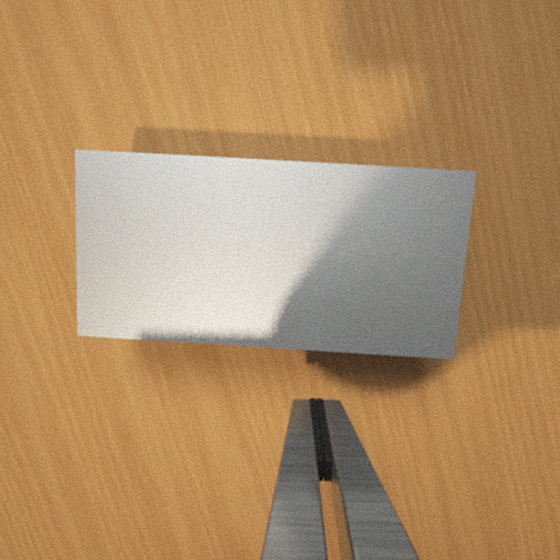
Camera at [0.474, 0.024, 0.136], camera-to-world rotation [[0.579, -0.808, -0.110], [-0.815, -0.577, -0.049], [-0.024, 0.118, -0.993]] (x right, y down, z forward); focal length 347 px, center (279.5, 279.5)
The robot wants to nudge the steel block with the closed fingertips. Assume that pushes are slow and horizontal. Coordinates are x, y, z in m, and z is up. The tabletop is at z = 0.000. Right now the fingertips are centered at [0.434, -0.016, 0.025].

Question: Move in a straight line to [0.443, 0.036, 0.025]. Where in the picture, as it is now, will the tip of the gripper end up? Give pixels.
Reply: [203, 295]

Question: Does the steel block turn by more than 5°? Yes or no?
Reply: Yes
